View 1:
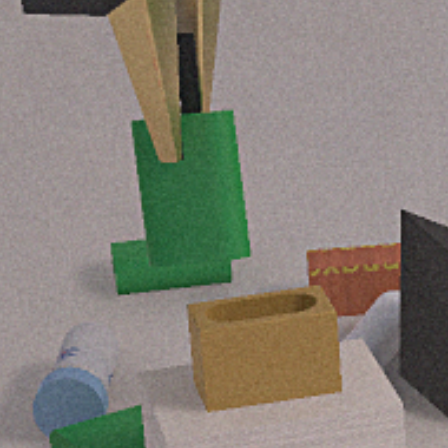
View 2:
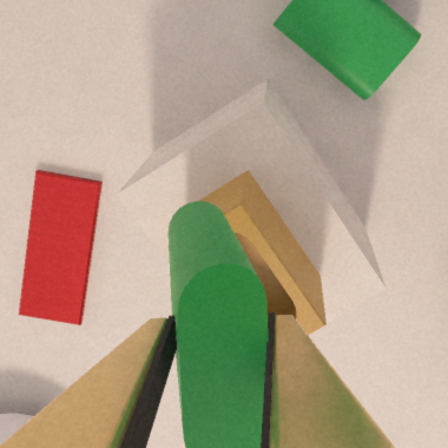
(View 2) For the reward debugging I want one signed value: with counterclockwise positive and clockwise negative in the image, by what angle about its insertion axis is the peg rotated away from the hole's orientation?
-31°
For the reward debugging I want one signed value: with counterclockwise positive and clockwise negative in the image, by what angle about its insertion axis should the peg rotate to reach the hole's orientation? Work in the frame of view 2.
31°
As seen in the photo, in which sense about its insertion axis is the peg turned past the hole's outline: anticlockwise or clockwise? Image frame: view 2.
clockwise
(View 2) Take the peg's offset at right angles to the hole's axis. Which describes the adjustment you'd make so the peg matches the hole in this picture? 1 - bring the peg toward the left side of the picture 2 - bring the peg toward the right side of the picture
2
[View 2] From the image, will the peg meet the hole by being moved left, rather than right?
No
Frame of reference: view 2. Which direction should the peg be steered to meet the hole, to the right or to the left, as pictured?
It should be steered to the right.
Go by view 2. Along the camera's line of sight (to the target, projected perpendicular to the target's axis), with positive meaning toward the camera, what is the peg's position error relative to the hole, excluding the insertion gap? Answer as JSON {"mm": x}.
{"mm": 10}
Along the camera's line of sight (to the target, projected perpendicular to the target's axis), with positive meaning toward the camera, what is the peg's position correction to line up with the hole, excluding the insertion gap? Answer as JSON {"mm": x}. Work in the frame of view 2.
{"mm": -10}
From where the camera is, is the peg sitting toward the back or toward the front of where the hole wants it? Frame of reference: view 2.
front
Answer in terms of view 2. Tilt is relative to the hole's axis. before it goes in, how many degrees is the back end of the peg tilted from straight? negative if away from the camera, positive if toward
+11°
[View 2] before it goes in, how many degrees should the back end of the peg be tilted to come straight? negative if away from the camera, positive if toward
-11°
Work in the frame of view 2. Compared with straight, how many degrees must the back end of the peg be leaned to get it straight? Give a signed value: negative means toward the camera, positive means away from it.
+11°
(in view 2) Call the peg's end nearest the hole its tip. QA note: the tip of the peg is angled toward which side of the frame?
Left
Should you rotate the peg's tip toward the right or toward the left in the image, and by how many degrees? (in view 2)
Toward the right, 12°
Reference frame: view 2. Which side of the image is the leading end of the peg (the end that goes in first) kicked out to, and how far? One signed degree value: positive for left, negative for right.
12°
